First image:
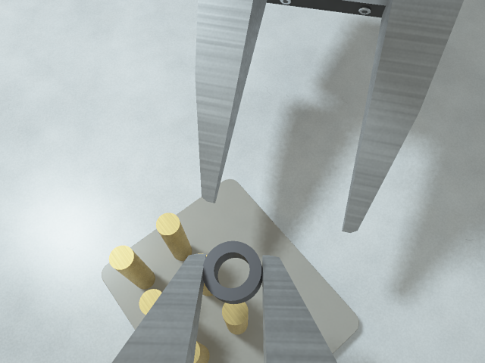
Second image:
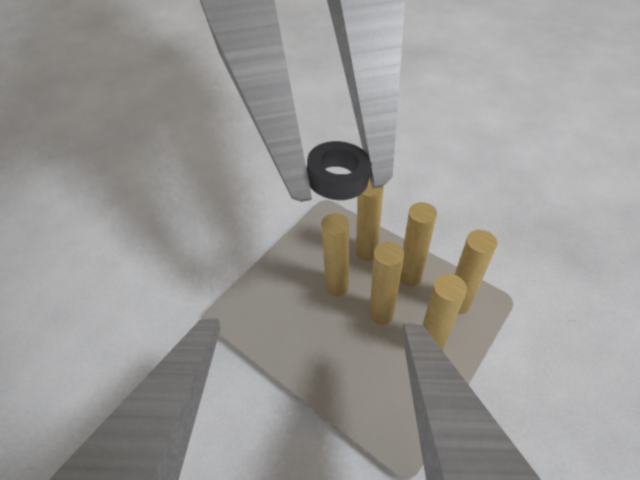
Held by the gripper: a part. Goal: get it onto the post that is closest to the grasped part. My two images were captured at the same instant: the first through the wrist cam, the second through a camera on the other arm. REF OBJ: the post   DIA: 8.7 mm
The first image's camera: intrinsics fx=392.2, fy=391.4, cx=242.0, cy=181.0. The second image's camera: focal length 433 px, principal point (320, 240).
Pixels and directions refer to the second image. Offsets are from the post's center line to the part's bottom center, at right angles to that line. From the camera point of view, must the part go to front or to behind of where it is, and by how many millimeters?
To behind, 6.5 mm

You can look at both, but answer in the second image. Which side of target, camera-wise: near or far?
Near.

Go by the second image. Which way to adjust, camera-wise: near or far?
Far.

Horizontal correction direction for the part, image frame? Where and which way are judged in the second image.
left

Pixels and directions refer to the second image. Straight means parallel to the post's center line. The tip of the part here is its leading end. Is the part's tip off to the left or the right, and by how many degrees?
The left, 6.8°

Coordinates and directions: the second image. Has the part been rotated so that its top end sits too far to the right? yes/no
yes

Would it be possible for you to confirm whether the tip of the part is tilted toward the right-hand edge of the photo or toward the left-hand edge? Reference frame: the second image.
It is tilted toward the left-hand edge.
